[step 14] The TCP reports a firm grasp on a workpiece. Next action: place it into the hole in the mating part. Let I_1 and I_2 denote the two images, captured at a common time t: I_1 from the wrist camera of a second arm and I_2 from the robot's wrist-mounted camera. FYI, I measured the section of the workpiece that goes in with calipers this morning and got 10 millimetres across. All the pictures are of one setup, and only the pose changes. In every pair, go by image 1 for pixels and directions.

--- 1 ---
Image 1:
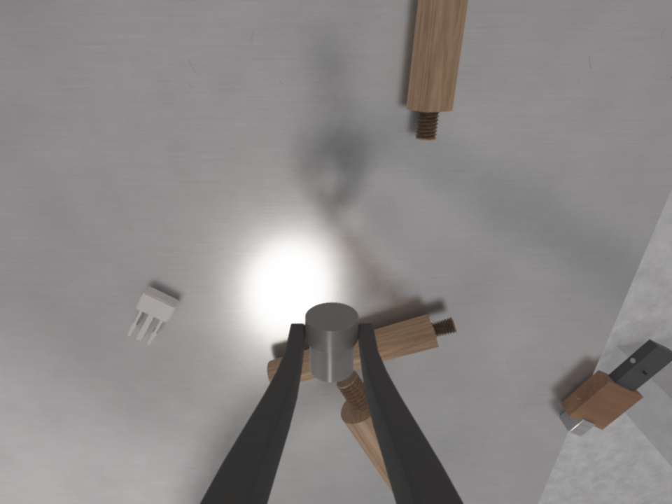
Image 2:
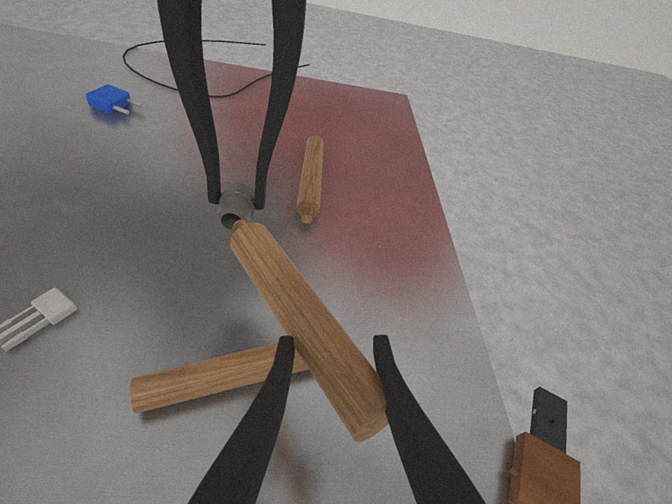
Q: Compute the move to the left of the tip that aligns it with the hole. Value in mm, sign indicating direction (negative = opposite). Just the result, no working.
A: +6.0
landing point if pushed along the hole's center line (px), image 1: (346, 369)

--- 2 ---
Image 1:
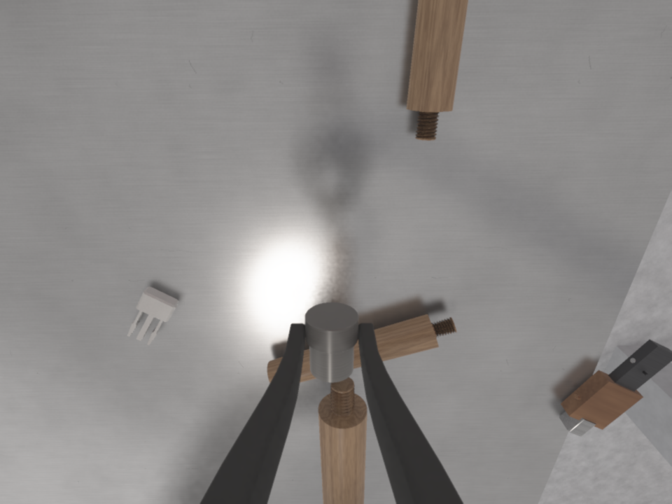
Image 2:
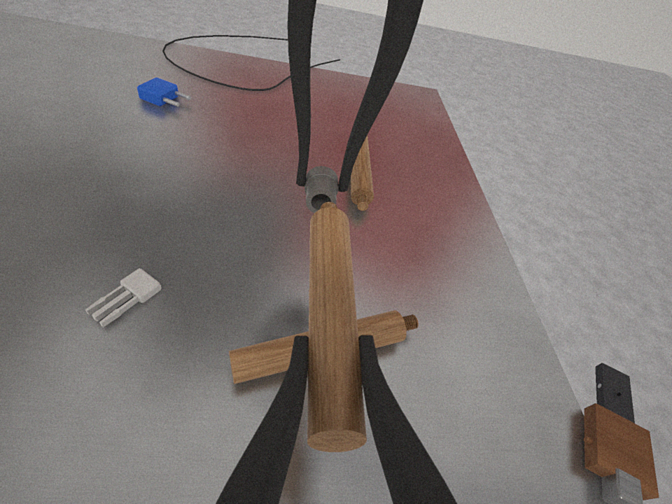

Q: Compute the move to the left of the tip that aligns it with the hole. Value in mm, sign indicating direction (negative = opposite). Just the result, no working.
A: +4.4
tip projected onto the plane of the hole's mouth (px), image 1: (342, 369)

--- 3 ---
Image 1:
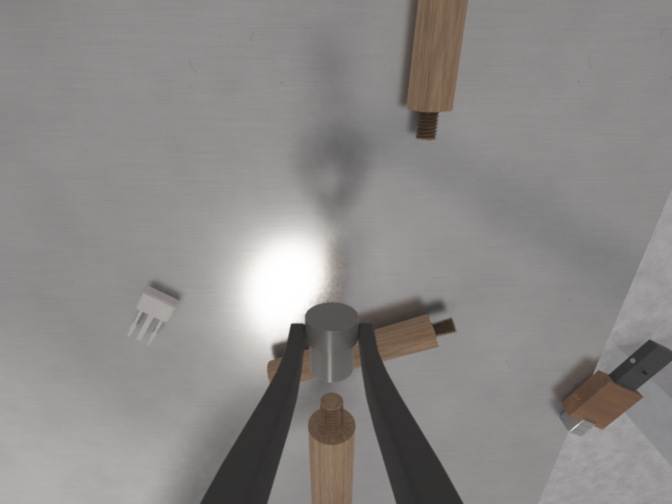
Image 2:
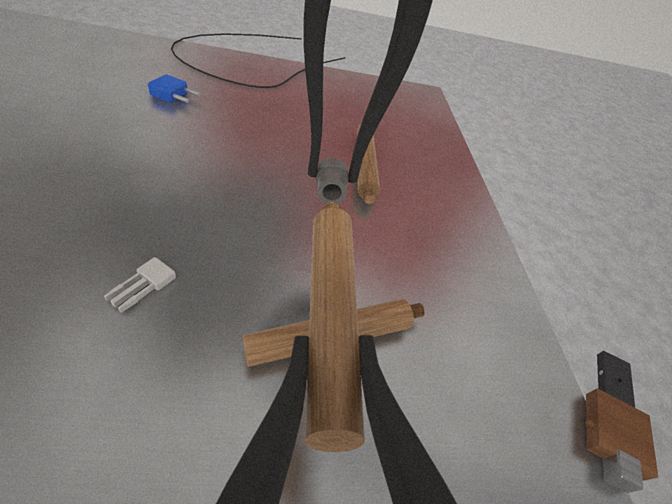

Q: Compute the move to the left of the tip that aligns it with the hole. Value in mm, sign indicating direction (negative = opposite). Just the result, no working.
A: 0.0
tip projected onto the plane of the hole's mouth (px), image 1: (331, 367)

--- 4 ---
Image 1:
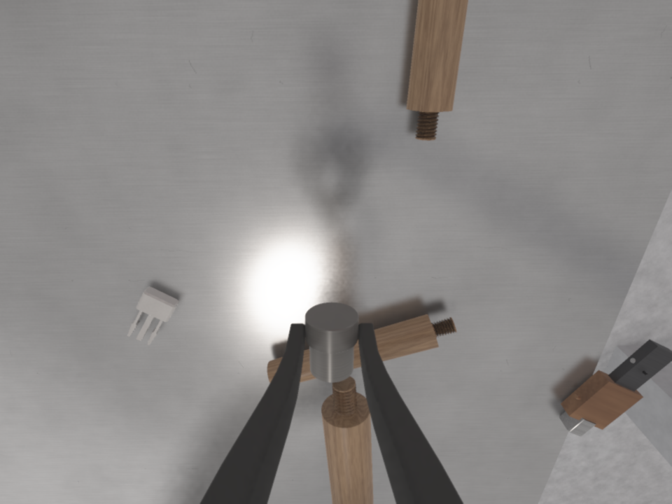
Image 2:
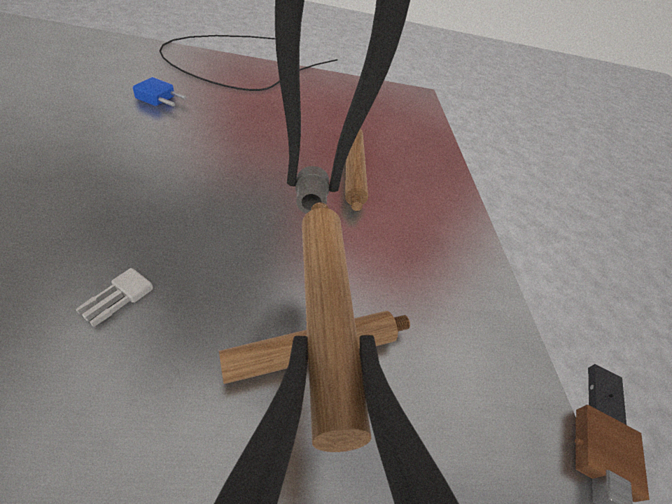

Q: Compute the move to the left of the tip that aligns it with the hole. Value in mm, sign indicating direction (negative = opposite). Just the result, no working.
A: +4.9
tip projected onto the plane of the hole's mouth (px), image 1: (343, 368)

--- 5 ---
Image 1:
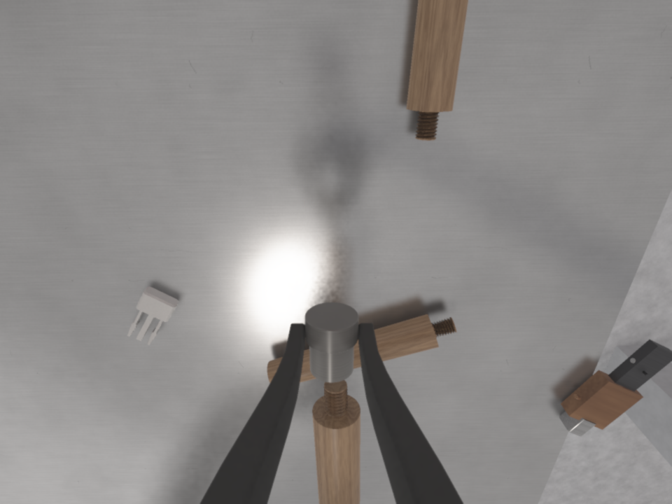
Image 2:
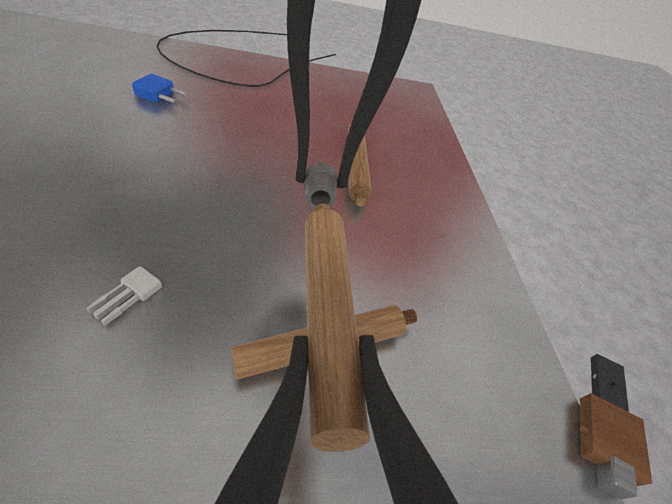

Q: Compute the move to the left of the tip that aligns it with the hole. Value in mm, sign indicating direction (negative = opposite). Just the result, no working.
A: +1.6
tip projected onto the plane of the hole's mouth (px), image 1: (335, 365)

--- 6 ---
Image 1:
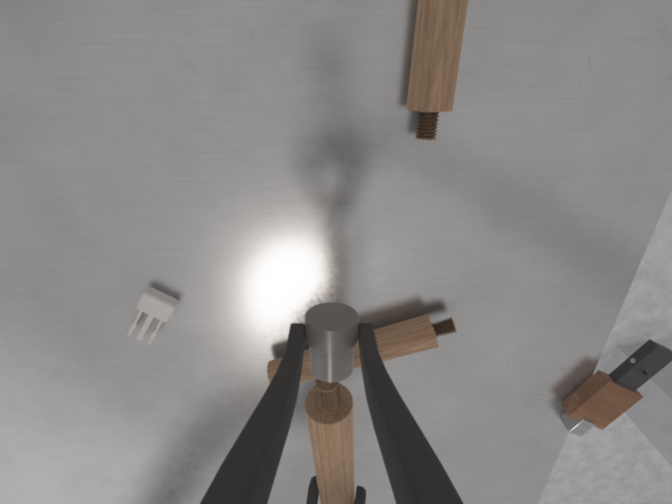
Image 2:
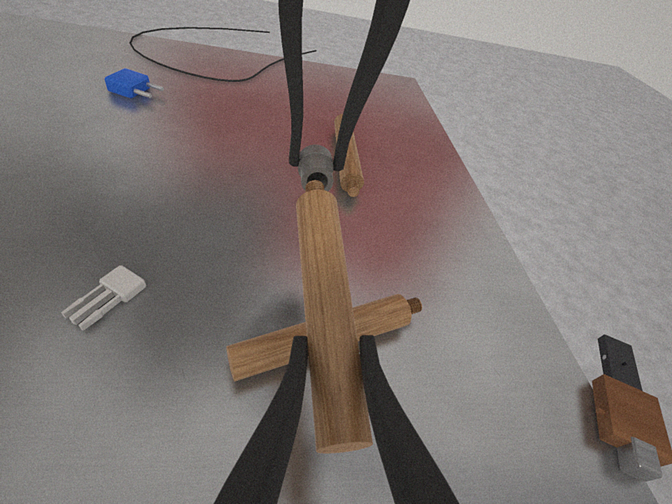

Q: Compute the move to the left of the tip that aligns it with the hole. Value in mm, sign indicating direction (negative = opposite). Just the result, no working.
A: -1.9
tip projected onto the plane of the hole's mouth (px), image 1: (326, 368)
